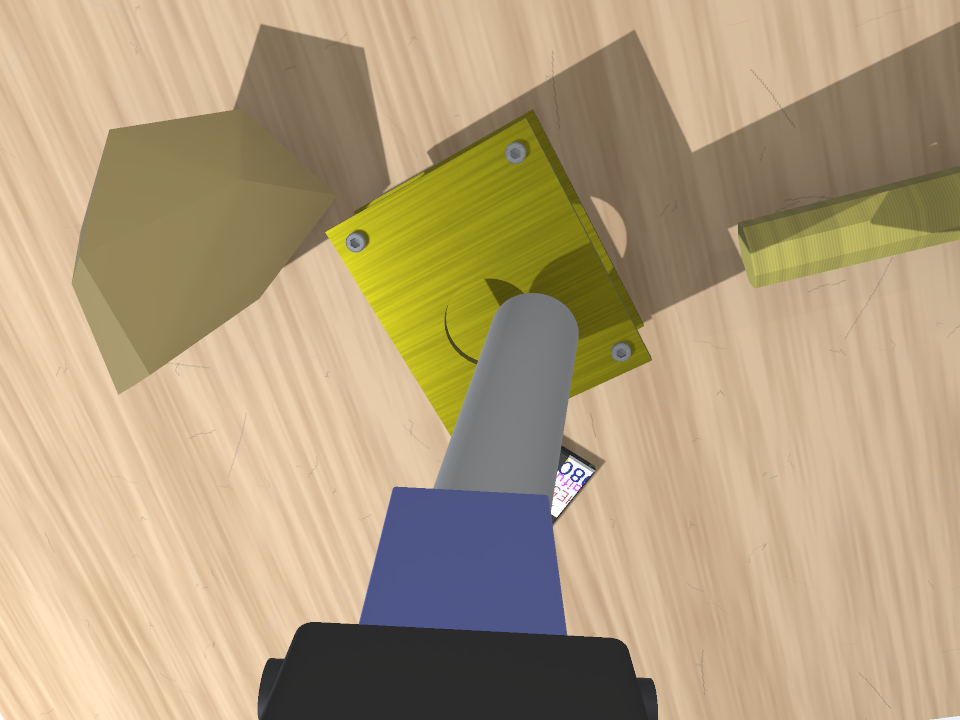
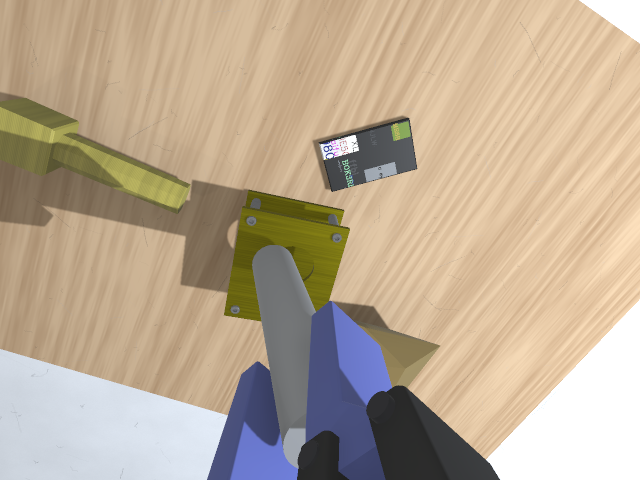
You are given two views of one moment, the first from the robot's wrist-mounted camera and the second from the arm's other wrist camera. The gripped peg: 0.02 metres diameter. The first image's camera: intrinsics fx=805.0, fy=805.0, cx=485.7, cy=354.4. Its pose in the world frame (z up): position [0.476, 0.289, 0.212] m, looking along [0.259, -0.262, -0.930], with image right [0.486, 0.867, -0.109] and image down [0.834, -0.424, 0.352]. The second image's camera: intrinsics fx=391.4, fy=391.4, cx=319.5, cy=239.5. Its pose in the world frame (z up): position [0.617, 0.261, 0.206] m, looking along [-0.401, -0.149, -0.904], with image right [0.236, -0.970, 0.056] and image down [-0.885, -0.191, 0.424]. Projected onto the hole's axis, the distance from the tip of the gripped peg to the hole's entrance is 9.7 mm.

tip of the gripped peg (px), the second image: (272, 264)
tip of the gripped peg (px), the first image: (534, 332)
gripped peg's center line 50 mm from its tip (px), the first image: (499, 470)
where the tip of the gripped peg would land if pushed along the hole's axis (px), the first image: (536, 319)
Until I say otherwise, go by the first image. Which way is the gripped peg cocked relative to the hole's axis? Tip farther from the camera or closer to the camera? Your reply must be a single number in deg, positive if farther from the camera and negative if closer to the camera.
-11
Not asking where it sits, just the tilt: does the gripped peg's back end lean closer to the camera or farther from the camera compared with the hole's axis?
farther
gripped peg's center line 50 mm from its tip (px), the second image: (288, 317)
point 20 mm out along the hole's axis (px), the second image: (292, 286)
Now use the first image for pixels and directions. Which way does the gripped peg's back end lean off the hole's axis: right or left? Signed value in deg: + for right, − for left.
-2
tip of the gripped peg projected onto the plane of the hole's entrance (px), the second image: (273, 254)
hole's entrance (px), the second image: (292, 265)
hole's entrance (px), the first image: (490, 323)
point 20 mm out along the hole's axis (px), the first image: (480, 352)
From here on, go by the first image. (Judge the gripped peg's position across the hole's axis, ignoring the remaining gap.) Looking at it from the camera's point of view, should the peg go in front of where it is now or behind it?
behind
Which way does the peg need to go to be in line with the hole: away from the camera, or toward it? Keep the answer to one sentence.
It needs to go away from the camera.
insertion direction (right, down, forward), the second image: [-0.06, -0.42, 0.90]
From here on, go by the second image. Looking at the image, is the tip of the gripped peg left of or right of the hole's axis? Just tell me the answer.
left
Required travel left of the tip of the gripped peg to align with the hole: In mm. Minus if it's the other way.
-9.8
